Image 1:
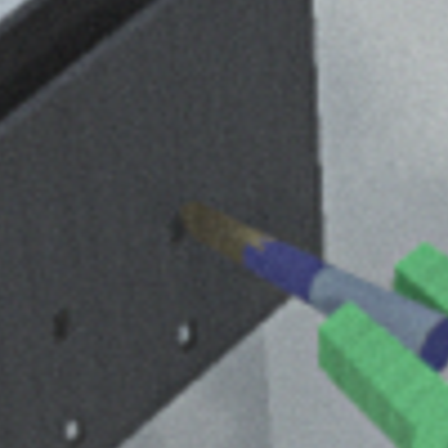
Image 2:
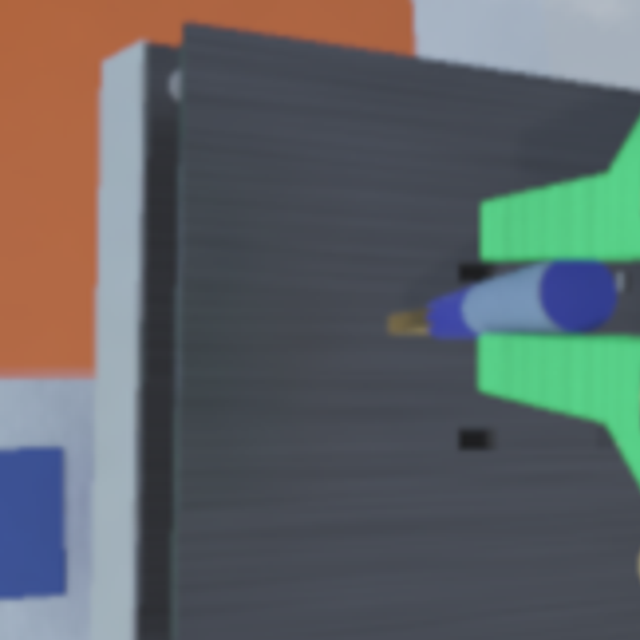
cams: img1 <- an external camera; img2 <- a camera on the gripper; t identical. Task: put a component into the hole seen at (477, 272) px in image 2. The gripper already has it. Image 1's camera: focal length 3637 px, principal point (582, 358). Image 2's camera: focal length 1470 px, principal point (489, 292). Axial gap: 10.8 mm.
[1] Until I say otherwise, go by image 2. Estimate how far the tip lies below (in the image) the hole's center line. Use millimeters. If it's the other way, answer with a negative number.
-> 6
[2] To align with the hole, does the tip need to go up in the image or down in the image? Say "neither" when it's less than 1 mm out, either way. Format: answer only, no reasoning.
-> Up
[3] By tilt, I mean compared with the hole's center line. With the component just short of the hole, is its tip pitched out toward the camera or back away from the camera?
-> Back away from the camera
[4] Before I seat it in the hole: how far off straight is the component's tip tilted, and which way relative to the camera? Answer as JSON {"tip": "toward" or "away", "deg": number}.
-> {"tip": "away", "deg": 7}
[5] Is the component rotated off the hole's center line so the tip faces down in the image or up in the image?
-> Down
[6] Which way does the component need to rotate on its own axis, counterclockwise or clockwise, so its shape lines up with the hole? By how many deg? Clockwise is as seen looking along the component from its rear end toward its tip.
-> Can't tell exactly from this view: probably between 19° clockwise and 9° counterclockwise. A closer look or another angle would help.
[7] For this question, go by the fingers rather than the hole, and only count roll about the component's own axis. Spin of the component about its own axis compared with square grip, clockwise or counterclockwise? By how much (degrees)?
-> Unclear from this view: probably between 18° clockwise and 11° counterclockwise. I'd look again from closer, or from another side.
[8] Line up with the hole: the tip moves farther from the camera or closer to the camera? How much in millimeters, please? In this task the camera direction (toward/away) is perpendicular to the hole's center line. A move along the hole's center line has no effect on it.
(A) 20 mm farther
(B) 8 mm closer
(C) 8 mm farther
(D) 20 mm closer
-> A
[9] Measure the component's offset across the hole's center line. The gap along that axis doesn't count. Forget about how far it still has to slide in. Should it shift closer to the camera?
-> No
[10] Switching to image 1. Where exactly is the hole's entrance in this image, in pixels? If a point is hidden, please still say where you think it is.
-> (178, 228)
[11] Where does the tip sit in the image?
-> (184, 213)
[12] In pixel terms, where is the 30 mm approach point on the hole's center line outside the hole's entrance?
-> (334, 334)
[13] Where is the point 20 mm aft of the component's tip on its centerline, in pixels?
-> (294, 271)
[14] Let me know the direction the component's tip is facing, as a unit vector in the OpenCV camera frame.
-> [-0.79, -0.41, 0.46]
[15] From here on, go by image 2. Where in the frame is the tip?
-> (401, 326)
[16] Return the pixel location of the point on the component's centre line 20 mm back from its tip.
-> (469, 313)
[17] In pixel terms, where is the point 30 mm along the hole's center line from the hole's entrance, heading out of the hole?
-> (608, 256)
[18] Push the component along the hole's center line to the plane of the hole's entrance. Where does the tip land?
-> (360, 329)
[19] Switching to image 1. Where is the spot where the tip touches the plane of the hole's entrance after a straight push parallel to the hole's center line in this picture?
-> (127, 175)
